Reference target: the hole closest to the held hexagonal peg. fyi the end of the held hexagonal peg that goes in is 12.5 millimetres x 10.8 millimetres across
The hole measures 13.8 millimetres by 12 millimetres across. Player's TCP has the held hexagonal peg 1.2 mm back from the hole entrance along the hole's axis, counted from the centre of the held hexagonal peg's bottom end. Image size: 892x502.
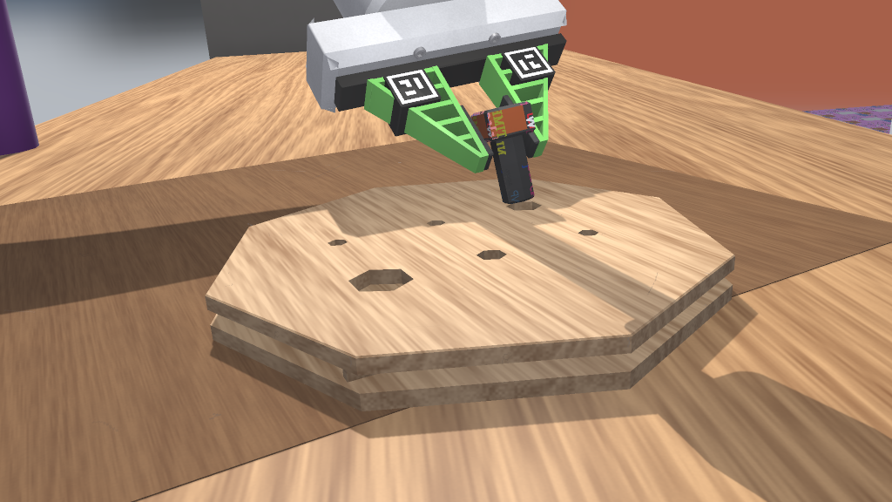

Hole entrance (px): (523, 205)
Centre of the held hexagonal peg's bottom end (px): (518, 200)
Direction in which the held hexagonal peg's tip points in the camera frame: [0.22, 0.96, 0.18]
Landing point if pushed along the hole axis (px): (519, 203)
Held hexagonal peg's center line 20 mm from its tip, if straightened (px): (517, 149)
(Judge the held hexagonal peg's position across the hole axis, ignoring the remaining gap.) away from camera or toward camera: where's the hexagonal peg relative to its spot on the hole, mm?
away from camera, 2.3 mm
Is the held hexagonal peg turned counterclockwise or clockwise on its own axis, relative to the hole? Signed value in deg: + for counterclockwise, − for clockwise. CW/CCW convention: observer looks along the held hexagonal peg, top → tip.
-7
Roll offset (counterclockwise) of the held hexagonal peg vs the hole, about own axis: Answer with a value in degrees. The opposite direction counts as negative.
-7
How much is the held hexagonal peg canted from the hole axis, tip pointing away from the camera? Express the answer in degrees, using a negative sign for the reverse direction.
-8
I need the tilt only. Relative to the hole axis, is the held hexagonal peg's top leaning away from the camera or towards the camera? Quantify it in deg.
8° away
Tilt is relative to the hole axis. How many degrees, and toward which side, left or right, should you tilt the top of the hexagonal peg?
11 degrees, right
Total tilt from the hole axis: 13°
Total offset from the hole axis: 2.9 mm
